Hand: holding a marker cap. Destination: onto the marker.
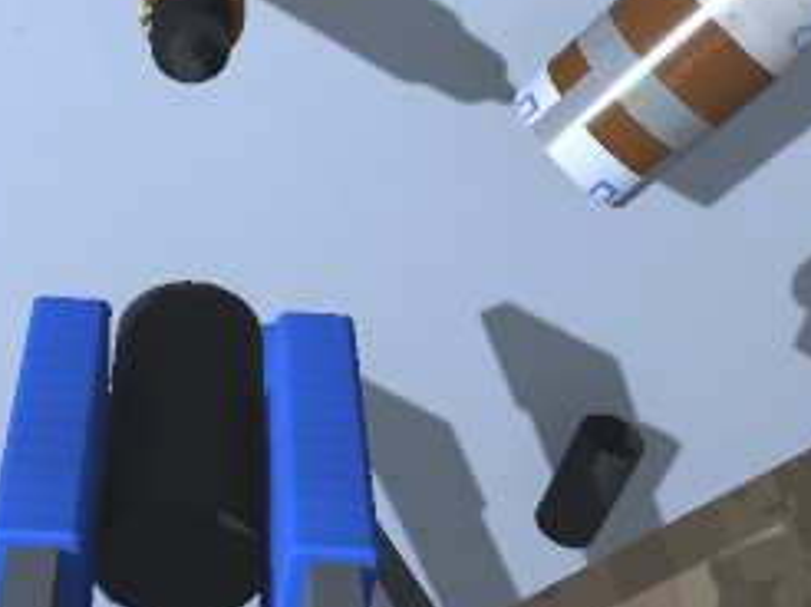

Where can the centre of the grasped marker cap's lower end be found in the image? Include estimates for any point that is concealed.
(189, 337)
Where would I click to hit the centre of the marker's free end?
(189, 69)
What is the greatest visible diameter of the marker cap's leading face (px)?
146 px
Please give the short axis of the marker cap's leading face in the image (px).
112 px
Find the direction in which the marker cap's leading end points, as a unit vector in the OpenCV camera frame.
[0.01, -0.63, 0.78]
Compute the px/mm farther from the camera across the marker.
5.6
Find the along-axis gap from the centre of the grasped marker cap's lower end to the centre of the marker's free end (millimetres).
68 mm
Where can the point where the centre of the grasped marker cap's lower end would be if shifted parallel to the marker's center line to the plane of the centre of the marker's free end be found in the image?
(201, 64)
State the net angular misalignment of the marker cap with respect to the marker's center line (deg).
0 degrees
